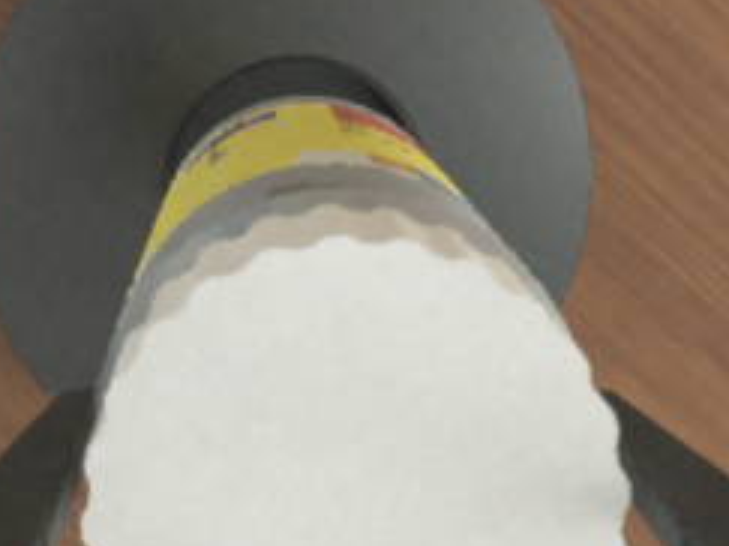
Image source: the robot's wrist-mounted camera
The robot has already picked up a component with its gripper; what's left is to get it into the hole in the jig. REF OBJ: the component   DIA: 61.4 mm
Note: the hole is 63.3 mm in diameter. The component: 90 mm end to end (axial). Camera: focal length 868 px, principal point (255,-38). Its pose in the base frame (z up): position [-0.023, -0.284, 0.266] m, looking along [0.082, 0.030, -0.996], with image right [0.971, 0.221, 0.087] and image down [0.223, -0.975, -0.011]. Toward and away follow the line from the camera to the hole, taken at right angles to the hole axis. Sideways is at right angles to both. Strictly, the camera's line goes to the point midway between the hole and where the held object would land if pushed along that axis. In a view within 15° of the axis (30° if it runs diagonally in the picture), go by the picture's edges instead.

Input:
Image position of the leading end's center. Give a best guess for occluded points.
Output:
(306,240)
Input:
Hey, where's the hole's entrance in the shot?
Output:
(297,190)
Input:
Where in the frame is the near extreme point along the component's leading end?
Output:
(245,118)
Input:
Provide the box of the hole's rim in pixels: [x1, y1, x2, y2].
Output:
[170, 63, 421, 317]
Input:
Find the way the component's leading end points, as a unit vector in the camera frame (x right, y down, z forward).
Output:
[0.00, 0.00, 1.00]
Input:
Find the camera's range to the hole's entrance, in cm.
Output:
22.3 cm
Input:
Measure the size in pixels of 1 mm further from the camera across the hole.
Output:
4.0
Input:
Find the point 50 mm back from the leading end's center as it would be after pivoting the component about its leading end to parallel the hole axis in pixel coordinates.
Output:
(354,341)
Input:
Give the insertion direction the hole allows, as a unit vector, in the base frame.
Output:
[0.00, 0.00, -1.00]
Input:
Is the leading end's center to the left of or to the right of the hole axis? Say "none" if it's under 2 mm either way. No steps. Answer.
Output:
left
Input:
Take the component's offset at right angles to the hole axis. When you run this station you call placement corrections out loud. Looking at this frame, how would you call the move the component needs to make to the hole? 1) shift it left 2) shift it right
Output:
2
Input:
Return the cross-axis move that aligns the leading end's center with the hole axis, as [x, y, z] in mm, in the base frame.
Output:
[2.2, 2.6, 0.0]
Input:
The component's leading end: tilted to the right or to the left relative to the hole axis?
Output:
right
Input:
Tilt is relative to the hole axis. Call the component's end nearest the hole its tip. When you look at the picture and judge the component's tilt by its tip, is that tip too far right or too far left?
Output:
The tip is too far right.
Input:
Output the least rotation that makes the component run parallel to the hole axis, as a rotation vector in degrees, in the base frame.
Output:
[-2, 5, 0]
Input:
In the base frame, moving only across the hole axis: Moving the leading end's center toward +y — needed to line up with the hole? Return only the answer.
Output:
yes
